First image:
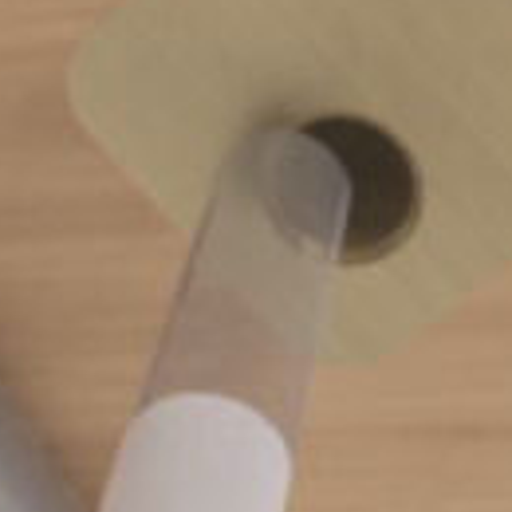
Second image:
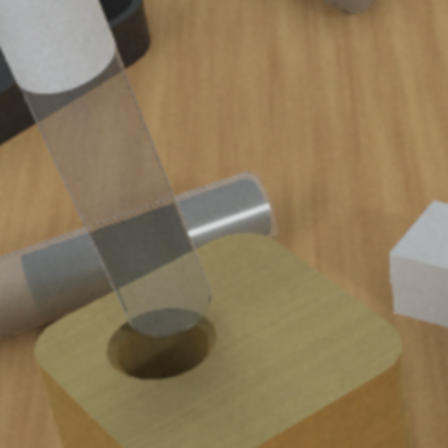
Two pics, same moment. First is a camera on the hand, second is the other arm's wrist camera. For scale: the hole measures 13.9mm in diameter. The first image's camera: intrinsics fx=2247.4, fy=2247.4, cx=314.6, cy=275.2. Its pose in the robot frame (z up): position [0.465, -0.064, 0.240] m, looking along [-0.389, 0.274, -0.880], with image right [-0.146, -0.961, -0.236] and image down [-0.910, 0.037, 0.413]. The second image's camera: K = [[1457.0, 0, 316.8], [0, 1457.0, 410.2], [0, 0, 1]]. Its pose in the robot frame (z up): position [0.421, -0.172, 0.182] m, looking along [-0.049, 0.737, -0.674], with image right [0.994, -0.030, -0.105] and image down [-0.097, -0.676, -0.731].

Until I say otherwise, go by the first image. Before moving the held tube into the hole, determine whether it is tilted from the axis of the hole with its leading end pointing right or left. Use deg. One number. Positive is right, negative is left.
-6.7
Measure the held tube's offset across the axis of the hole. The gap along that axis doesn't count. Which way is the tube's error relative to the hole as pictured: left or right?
Left
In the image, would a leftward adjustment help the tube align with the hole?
No
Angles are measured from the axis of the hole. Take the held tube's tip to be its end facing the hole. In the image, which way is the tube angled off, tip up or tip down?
Tip up
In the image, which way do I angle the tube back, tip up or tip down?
Tip down
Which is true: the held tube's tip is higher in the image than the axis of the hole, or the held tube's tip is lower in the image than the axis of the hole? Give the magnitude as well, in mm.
Higher, 0.9 mm
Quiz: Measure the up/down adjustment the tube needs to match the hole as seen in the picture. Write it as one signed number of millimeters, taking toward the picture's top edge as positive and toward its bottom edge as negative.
-0.9 mm
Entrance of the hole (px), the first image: (340, 189)
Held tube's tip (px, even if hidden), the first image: (281, 186)
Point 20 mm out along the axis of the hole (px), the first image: (288, 275)
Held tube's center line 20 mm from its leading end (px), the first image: (251, 296)
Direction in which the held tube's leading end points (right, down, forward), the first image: [0.12, -0.52, 0.85]
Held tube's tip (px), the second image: (170, 307)
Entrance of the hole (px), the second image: (161, 343)
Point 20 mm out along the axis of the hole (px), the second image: (135, 232)
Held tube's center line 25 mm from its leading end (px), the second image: (116, 179)
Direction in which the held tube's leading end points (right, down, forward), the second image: [0.22, 0.64, 0.73]
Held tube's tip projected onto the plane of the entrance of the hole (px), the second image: (173, 321)
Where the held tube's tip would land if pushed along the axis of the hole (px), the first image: (288, 175)
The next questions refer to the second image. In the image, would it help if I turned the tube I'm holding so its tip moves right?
No
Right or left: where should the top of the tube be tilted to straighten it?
right
